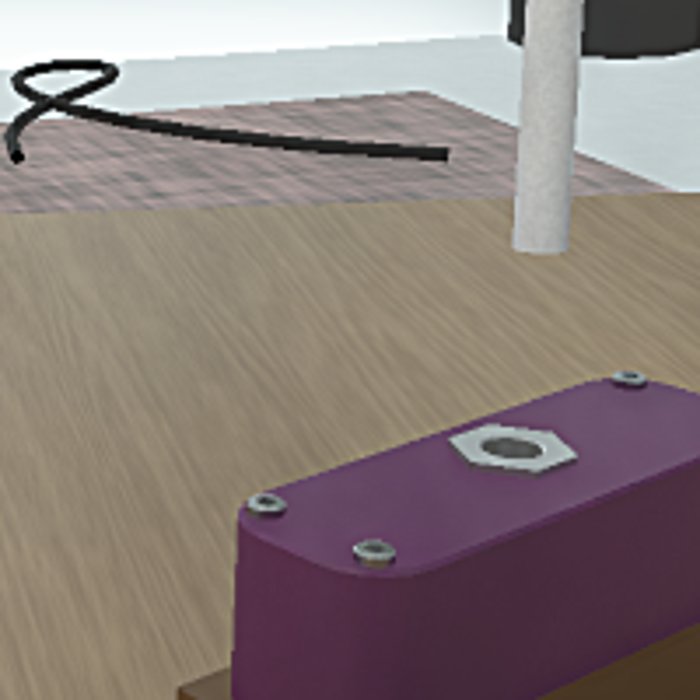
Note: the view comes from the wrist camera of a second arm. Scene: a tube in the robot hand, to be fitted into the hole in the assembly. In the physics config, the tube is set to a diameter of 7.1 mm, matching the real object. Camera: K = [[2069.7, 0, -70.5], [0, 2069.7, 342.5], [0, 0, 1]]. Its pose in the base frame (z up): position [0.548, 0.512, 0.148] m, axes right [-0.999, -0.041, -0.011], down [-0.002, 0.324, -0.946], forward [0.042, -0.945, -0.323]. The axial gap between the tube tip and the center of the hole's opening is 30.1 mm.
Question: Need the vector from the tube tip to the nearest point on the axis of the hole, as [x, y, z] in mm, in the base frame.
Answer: [0.2, -4.9, 0.0]
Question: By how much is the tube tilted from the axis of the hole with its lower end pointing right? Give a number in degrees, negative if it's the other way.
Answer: +2
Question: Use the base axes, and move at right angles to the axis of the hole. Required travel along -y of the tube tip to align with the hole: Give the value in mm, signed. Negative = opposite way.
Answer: +4.9
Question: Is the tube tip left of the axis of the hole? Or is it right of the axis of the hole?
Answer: Right
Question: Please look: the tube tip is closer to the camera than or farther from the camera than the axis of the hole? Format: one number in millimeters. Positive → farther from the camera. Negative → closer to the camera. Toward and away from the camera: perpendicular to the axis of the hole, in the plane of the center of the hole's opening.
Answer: -4.7
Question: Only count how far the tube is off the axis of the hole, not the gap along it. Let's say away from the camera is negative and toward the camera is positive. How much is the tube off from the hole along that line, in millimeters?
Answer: +4.7 mm
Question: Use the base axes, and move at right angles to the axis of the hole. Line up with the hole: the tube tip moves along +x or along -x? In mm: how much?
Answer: 0.2 mm +x
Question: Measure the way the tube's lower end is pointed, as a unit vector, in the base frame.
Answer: [0.00, 0.10, -1.00]
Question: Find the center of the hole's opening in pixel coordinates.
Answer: x=512, y=447
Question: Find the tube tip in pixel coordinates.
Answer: x=540, y=248
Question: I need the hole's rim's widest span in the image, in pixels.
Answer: 63
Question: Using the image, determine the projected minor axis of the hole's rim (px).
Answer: 22
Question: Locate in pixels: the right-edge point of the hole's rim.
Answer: x=543, y=450
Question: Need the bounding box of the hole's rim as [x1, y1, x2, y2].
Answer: [481, 436, 543, 458]
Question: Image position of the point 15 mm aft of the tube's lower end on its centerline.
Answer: x=547, y=135
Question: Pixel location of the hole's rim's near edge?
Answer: x=511, y=458
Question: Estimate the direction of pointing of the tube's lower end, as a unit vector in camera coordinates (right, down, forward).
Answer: [0.01, 0.97, 0.23]
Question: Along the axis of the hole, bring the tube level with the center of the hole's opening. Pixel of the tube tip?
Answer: x=521, y=460
